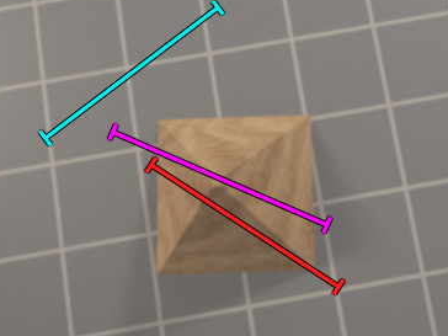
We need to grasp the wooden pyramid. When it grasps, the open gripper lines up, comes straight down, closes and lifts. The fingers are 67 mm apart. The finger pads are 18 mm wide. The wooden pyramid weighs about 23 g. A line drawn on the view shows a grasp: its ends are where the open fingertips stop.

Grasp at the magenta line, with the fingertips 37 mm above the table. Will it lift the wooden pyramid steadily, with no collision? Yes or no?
No
